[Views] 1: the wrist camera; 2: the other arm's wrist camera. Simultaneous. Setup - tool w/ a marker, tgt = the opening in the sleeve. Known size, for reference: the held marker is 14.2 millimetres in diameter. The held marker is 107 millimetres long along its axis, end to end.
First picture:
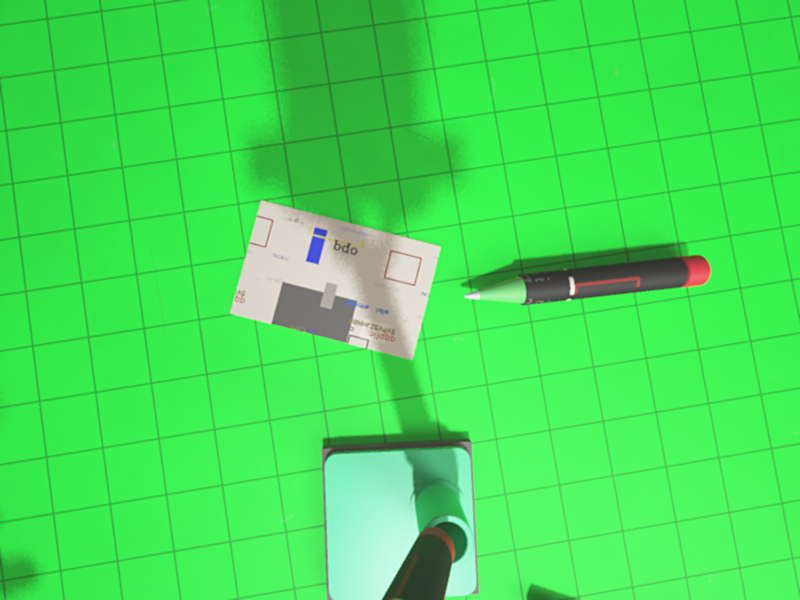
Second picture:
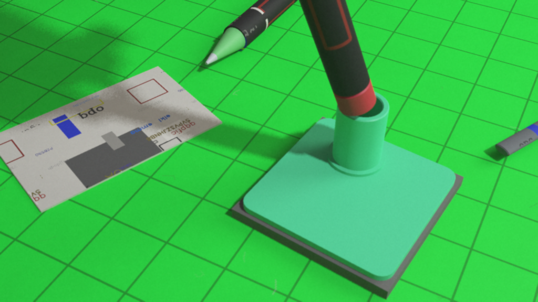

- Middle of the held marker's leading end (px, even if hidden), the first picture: (434, 548)
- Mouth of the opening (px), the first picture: (447, 542)
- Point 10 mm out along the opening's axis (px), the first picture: (451, 559)
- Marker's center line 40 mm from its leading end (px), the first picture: (416, 596)
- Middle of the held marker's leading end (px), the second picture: (357, 104)
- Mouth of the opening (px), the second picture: (363, 104)
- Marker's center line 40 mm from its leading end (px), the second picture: (328, 18)
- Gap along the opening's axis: 3.3 mm
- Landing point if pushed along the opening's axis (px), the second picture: (357, 111)
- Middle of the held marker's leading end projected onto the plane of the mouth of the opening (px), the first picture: (433, 543)
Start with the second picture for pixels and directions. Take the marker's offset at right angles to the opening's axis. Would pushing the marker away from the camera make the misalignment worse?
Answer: No
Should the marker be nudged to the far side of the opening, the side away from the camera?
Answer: Yes
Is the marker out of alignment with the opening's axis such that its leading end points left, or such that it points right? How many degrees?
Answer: Right, 19 deg
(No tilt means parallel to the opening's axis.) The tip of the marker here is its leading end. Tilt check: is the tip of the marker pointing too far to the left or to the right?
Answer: right
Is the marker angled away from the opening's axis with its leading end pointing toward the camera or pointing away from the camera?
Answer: Away
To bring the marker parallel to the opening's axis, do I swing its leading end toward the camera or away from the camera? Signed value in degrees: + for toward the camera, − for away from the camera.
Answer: 6
